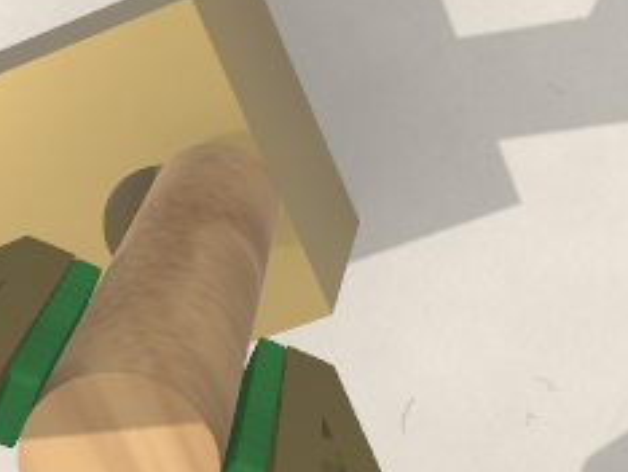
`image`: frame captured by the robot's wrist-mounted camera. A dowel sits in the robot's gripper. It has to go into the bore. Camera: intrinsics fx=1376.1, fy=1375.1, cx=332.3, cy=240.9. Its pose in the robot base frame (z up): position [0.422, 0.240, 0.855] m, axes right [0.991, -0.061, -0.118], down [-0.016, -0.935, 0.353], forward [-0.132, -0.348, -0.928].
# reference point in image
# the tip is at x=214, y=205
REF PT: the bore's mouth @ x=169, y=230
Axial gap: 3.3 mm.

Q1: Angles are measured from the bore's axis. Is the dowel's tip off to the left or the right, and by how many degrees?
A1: The left, 5°
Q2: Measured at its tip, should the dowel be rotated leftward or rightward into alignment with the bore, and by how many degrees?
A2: Rightward, 5°
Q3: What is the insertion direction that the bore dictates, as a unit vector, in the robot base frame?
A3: [0.00, 0.00, -1.00]
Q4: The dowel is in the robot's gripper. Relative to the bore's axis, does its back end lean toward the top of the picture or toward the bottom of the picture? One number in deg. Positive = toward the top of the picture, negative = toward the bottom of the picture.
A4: 2
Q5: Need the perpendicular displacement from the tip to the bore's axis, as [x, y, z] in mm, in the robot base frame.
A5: [-6.3, -4.0, 0.0]
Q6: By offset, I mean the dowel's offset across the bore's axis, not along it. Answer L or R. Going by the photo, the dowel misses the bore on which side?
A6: R
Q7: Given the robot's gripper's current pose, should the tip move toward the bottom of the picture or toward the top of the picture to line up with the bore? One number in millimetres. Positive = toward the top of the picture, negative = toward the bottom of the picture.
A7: -4.4
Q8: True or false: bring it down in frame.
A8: True
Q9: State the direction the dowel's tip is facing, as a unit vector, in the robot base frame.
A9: [-0.09, -0.02, -1.00]
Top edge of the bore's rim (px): x=166, y=165
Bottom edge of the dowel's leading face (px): x=216, y=265
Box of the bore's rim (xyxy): [103, 165, 236, 292]
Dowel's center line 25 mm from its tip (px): x=184, y=287
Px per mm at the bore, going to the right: 8.7
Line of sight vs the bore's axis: 24°
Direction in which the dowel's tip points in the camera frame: [0.03, -0.33, 0.94]
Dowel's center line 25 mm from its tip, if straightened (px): x=161, y=294
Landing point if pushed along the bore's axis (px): x=220, y=195
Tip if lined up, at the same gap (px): x=162, y=240
